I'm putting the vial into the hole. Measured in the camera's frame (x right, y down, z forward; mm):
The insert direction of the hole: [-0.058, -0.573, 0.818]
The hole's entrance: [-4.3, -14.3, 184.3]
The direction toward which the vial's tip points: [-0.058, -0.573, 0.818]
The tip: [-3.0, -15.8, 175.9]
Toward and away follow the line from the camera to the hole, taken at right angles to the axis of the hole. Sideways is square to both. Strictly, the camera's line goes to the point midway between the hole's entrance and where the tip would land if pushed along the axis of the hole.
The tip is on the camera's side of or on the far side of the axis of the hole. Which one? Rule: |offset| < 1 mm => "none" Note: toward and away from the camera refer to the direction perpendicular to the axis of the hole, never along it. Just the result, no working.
Camera's side
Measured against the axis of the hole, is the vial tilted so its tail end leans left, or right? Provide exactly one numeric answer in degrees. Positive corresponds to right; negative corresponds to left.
0
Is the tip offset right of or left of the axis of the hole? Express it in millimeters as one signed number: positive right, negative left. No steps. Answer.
1.3
